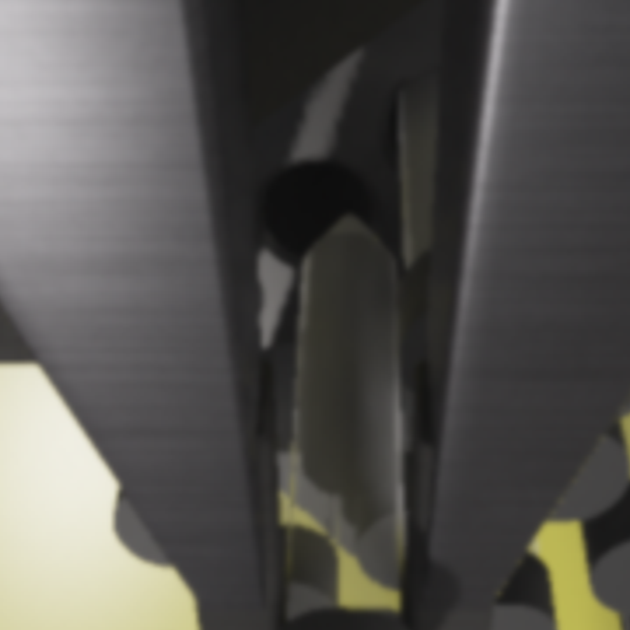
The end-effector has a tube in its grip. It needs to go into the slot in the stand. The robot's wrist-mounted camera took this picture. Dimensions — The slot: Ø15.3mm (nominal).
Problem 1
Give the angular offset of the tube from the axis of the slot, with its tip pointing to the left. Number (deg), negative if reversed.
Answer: 0
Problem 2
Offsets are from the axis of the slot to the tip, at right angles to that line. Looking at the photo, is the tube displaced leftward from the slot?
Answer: No
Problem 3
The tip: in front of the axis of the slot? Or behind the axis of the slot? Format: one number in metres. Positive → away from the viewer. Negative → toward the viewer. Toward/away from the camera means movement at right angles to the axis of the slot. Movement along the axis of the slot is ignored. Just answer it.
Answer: 0.000
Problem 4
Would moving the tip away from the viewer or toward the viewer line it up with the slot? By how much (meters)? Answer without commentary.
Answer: 0.000 m
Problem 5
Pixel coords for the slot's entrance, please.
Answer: [317, 217]
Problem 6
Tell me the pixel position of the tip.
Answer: [350, 225]
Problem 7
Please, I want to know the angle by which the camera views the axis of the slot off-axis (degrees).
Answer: 32
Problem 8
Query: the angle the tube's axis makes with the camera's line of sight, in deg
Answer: 33
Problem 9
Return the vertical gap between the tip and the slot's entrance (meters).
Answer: 0.002
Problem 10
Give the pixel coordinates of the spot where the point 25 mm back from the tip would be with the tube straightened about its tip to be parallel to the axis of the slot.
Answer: [349, 337]
